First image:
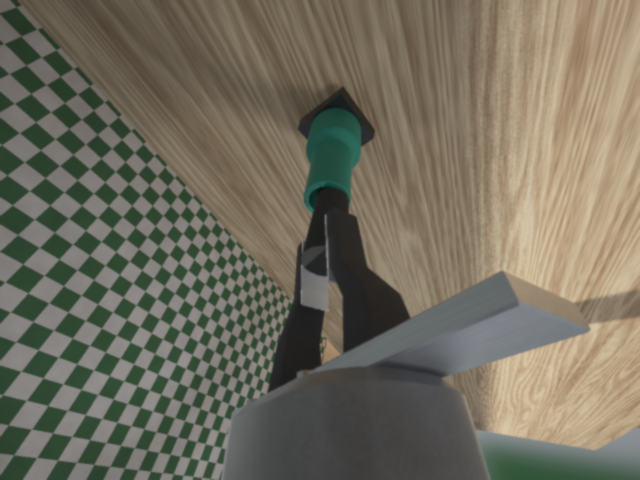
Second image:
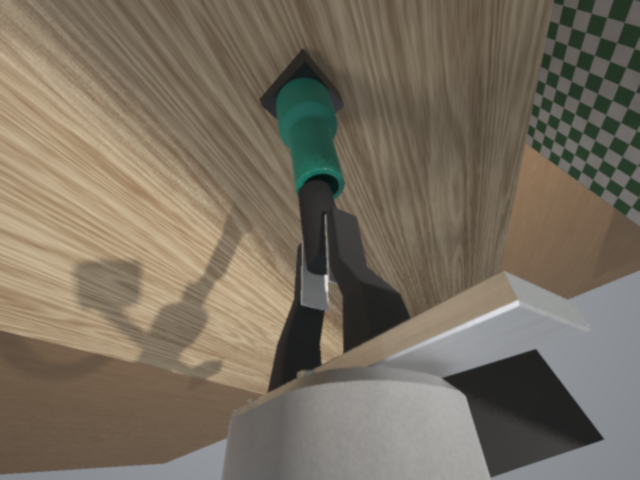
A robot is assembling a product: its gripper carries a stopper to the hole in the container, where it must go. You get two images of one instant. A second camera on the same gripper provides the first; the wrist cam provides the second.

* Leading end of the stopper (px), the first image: [332, 200]
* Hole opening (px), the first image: [326, 201]
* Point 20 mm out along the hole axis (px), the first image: [323, 228]
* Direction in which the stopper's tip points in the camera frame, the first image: [0.12, -0.71, 0.69]
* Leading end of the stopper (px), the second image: [314, 192]
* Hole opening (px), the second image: [320, 188]
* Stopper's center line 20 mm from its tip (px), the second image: [321, 224]
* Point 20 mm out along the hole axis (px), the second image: [326, 219]
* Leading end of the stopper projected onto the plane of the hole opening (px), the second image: [314, 190]
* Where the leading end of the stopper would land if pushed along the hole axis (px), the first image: [333, 199]
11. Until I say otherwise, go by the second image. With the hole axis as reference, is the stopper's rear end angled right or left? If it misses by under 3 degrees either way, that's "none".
none
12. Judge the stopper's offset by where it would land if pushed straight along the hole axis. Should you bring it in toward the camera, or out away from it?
In toward the camera
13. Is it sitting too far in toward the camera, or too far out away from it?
Too far out away from it
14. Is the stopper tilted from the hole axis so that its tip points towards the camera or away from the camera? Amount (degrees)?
1 degree towards
